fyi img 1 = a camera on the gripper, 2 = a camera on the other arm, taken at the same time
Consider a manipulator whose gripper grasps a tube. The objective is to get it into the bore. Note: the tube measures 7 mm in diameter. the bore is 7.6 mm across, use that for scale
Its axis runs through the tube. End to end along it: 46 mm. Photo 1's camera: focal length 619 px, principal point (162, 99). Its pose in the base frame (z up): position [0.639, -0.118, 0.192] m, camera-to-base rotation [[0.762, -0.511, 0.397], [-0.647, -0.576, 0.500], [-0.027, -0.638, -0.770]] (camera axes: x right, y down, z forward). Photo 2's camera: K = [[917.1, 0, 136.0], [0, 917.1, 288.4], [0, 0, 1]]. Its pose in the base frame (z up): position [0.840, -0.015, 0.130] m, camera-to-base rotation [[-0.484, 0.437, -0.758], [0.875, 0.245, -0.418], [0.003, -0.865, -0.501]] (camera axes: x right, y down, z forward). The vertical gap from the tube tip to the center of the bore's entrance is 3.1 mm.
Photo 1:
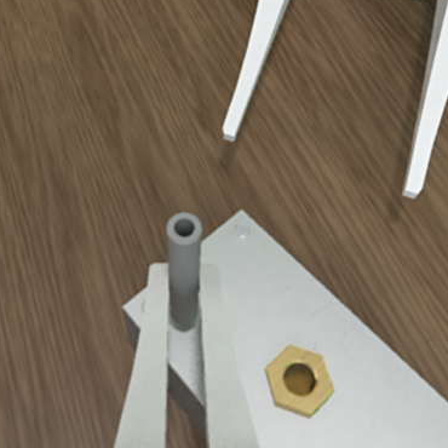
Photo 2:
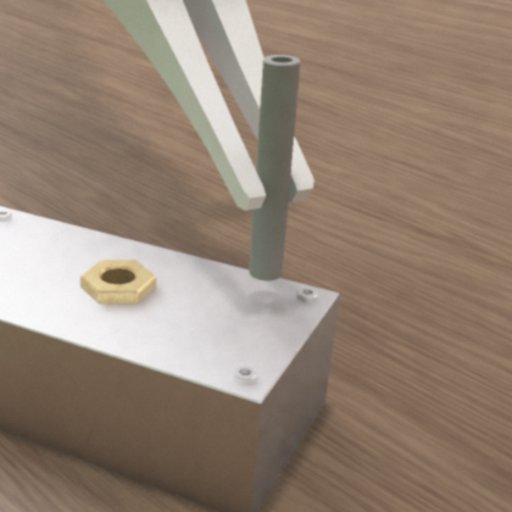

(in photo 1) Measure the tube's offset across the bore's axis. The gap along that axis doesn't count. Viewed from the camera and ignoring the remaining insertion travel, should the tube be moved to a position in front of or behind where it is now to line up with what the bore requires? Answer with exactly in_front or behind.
in_front
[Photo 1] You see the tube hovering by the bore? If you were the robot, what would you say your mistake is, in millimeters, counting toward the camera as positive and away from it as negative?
-6.9 mm
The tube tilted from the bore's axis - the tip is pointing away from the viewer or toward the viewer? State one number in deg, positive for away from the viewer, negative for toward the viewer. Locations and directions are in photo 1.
1
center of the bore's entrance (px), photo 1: (300, 378)
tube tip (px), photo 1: (183, 311)
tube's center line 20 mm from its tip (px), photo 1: (184, 280)
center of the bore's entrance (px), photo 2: (118, 274)
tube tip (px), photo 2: (265, 272)
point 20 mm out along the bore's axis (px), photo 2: (117, 190)
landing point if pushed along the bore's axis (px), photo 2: (264, 285)
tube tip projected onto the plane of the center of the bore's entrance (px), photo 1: (183, 316)
